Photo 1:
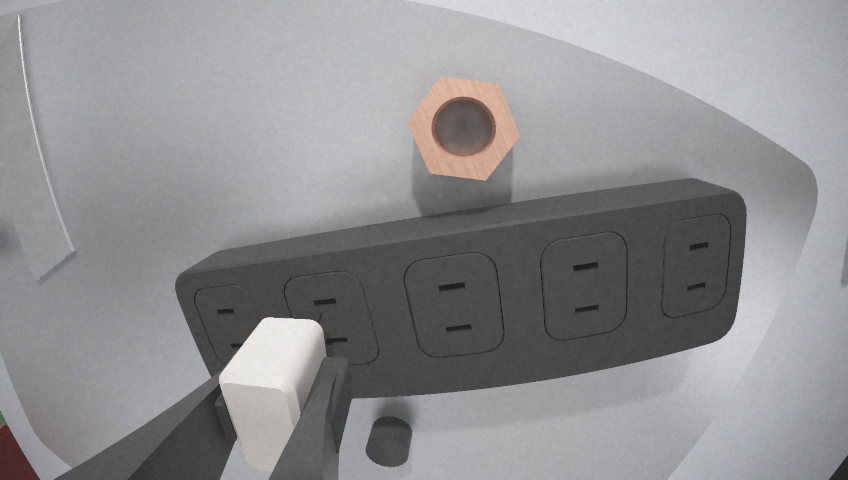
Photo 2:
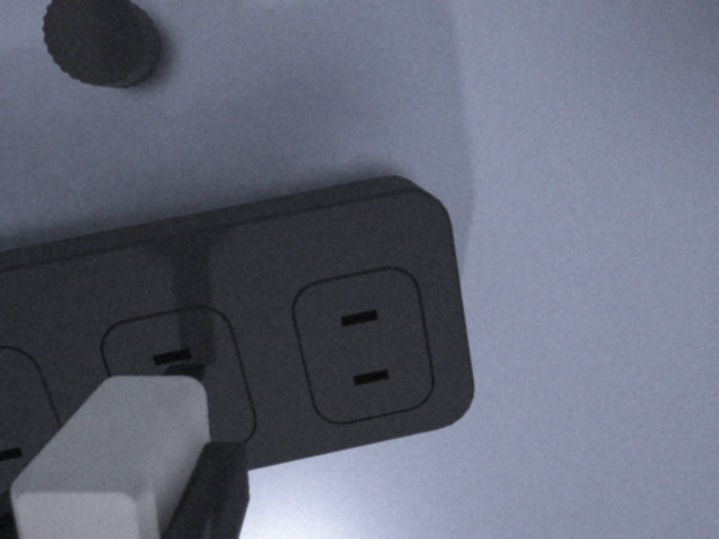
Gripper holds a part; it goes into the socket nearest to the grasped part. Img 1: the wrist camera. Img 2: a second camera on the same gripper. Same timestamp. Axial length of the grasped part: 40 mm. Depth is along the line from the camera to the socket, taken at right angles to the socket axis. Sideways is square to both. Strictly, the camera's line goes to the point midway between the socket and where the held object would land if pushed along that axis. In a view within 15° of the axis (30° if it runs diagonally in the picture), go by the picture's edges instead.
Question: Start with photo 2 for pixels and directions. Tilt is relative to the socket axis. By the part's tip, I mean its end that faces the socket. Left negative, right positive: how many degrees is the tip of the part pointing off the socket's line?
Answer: 5°
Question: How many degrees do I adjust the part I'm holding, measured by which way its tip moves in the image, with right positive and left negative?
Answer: -5°
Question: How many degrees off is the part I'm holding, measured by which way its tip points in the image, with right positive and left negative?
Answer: 5°
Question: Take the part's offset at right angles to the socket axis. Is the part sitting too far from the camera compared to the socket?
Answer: No
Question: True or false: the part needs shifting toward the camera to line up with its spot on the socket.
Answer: False
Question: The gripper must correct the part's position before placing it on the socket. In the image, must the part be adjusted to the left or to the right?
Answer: To the left
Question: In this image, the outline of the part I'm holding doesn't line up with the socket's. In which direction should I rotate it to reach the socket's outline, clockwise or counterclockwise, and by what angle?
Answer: Counterclockwise, 10°.
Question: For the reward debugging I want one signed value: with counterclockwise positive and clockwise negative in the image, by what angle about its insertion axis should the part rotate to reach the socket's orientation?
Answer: 10°
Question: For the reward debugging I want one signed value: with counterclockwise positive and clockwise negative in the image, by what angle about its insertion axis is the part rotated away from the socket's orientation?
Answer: -10°
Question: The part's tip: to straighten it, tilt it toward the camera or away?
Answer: Away, by 3°.
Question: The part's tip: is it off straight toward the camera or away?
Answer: Toward, by 3°.
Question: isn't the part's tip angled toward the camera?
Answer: yes
